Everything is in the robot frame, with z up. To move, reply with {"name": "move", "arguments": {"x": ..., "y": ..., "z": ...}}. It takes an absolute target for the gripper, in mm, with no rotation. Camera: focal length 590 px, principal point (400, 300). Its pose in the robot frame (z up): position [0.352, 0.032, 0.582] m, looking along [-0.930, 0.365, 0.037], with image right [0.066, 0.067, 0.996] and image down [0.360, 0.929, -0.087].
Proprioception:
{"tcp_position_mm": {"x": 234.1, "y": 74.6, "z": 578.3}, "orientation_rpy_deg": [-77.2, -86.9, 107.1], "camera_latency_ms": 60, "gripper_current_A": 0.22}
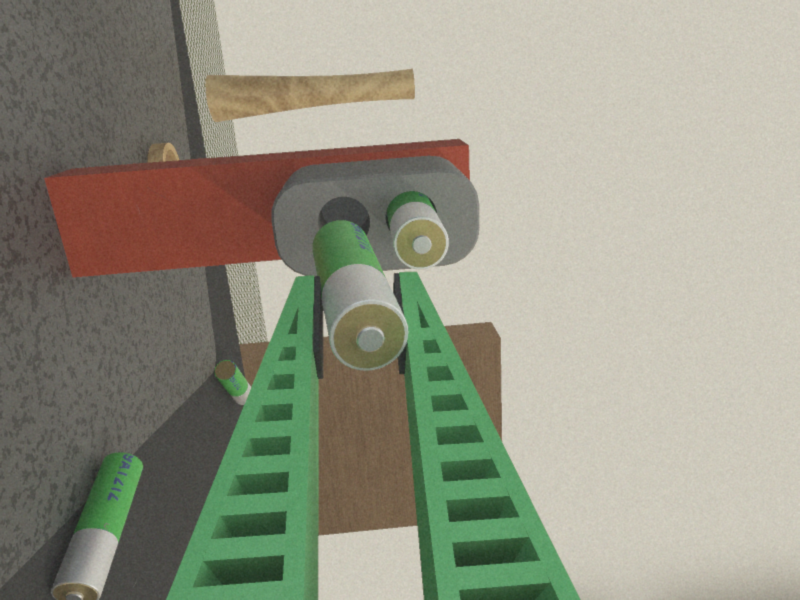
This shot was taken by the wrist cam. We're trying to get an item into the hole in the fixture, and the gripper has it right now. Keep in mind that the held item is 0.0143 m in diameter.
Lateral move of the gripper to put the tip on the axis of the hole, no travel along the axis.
{"name": "move", "arguments": {"x": 234.1, "y": 75.8, "z": 578.4}}
